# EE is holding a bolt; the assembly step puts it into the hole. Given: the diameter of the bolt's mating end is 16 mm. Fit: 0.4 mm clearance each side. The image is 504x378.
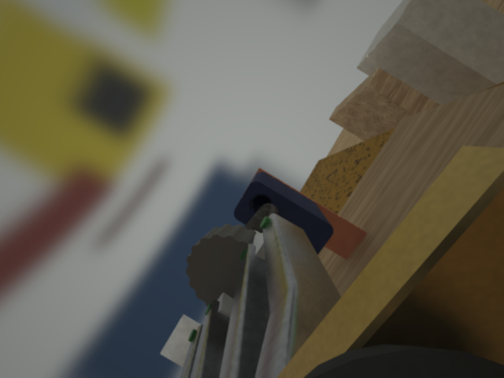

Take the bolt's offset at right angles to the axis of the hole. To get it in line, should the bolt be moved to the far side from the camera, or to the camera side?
To the camera side, 4 mm.
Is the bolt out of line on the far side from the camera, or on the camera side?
On the far side from the camera, 4 mm.
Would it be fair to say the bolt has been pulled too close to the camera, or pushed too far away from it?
pushed
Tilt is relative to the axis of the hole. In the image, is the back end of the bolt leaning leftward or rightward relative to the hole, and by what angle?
Leftward, 10°
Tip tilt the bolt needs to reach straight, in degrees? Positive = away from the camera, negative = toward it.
+3°
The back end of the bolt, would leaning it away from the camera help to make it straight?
No
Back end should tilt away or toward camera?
toward
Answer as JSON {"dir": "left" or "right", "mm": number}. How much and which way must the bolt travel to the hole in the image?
{"dir": "left", "mm": 7}
